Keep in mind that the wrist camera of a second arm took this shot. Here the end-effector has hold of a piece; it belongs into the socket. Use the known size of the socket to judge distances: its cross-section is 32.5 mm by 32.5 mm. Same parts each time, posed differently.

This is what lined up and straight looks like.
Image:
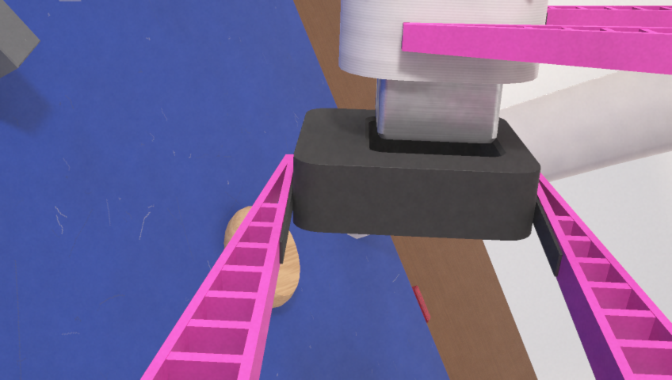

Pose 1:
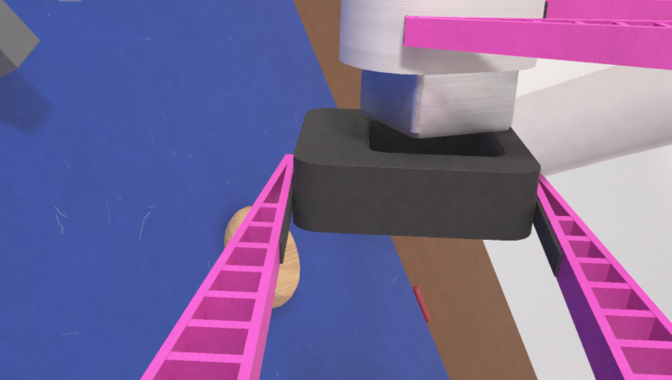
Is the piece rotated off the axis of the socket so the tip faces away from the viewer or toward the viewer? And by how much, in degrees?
toward, 1°
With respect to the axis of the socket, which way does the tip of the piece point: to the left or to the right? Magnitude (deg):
0°
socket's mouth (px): (430, 134)
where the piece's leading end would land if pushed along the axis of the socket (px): (431, 139)

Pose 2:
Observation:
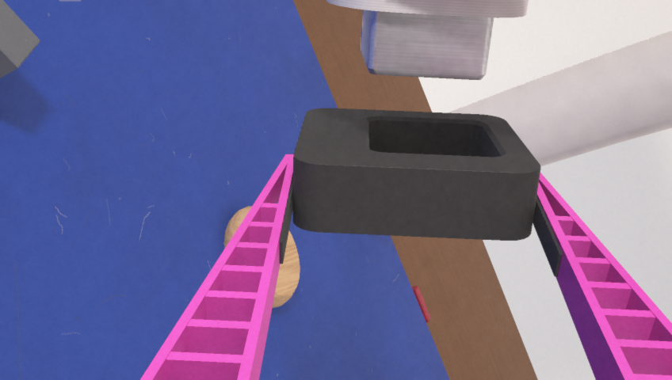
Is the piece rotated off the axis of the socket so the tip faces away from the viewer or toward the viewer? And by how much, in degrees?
0°
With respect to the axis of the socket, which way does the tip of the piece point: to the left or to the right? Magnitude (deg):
left, 2°
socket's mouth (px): (430, 134)
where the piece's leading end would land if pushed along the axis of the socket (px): (413, 129)

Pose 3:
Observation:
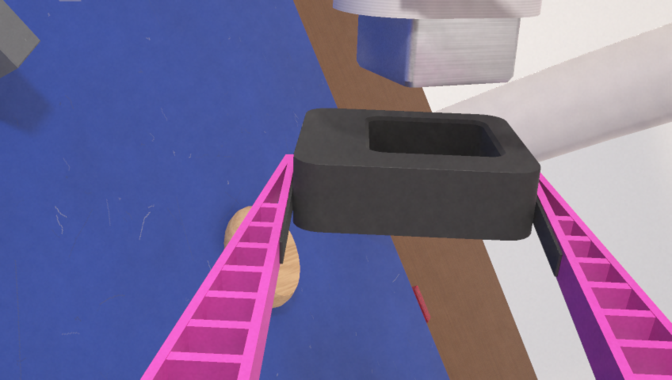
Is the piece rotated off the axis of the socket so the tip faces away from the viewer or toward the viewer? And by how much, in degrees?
0°
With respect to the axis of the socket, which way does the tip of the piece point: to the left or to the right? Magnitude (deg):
0°
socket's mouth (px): (430, 134)
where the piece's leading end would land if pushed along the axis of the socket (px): (425, 141)

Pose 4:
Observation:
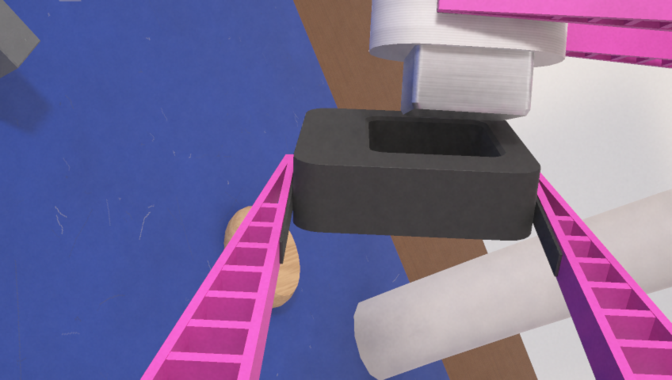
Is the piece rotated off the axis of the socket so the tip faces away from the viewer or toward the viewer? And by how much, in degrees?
toward, 18°
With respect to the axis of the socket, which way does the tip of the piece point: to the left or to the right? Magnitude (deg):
right, 1°
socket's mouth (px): (430, 134)
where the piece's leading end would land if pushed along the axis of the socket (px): (458, 135)
